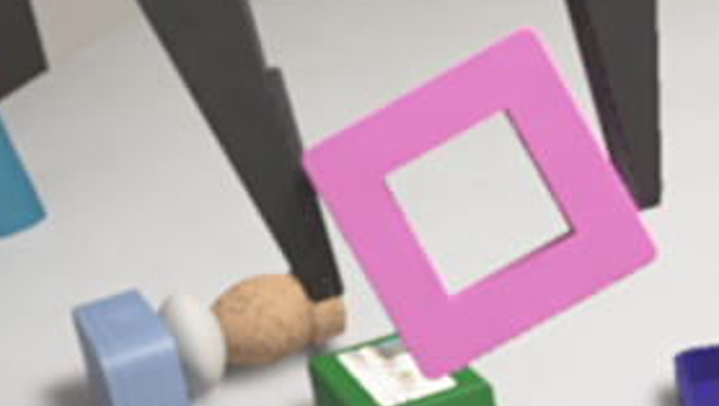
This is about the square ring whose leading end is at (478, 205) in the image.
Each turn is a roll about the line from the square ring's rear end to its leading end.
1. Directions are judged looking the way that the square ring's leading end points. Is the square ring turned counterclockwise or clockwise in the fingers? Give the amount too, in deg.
Clockwise, 13 degrees

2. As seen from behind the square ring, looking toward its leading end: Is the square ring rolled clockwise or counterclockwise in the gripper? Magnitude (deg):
Clockwise, 13 degrees

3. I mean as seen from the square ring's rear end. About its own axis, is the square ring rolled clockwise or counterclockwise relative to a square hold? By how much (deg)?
Clockwise, 13 degrees

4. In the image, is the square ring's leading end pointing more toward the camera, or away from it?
Toward
